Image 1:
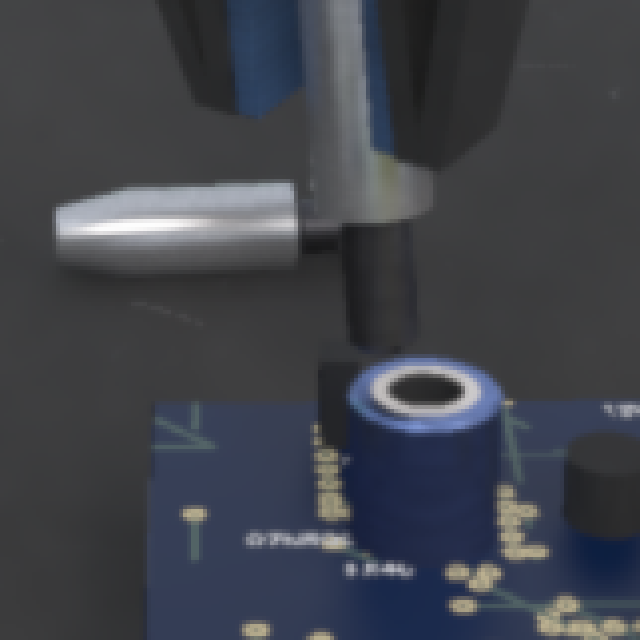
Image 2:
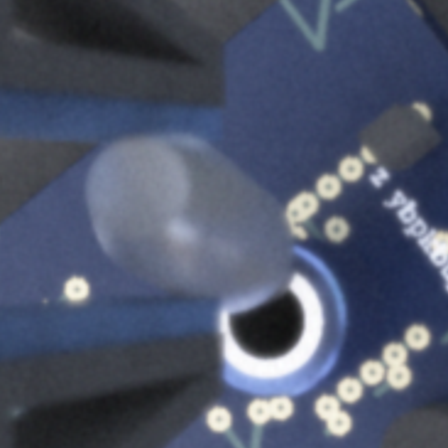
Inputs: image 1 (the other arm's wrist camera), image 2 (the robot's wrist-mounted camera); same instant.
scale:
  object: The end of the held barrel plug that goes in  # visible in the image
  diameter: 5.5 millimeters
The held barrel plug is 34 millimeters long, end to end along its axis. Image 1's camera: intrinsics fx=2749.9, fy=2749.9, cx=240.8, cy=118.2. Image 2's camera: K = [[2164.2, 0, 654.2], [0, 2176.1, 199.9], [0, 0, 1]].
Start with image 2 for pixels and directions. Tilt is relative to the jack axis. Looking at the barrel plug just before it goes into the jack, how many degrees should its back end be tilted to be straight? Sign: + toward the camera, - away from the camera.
-6°

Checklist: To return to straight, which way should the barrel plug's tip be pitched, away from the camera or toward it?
The tip should be pitched 6° toward the camera.

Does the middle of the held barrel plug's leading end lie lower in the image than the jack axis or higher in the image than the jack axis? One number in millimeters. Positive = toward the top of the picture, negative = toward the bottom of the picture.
4

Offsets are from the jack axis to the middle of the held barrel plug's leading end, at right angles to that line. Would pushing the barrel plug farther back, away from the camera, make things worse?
No

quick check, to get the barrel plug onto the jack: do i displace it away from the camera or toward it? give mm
away from the camera, 1 mm

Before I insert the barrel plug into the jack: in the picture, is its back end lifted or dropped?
Lifted

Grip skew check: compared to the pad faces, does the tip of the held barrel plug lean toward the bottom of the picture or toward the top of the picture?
Down
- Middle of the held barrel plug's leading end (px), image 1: x=384, y=347
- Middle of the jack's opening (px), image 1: x=425, y=390
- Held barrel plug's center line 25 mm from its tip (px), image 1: x=360, y=24
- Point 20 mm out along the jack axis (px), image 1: x=432, y=145
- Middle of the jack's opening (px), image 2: x=267, y=320
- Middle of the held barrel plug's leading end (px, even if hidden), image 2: x=260, y=267
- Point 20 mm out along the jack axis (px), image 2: x=179, y=337
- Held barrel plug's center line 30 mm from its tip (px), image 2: x=157, y=200
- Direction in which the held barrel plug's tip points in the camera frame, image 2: [0.02, 0.16, 0.99]
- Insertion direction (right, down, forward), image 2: [0.10, 0.00, 0.99]
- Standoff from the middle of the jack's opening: 2 mm
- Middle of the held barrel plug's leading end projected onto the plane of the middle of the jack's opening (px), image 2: x=270, y=266
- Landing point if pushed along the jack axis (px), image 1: x=384, y=375
